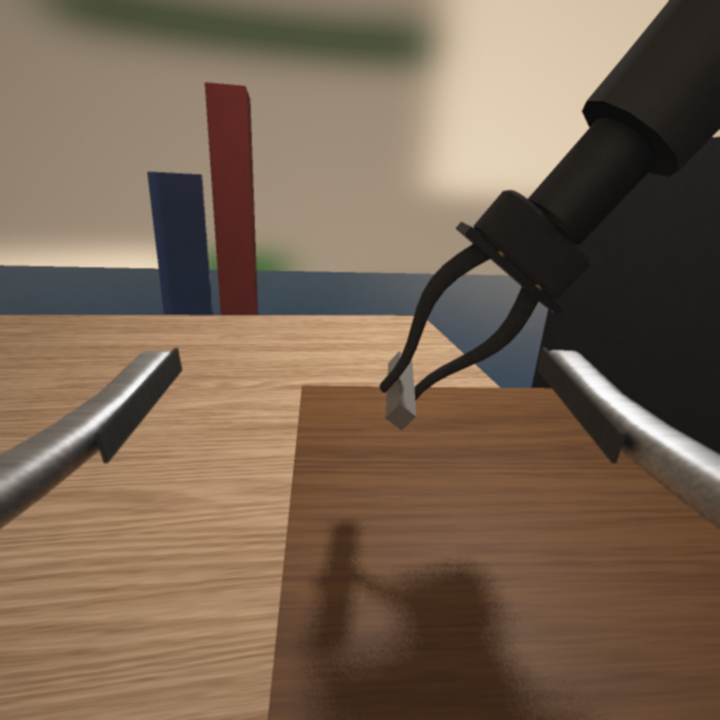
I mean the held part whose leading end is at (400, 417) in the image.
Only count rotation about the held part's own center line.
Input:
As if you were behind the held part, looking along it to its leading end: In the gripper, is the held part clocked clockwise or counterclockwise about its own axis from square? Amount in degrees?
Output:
0°
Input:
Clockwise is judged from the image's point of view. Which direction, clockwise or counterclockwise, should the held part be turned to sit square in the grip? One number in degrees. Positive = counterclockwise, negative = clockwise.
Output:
0
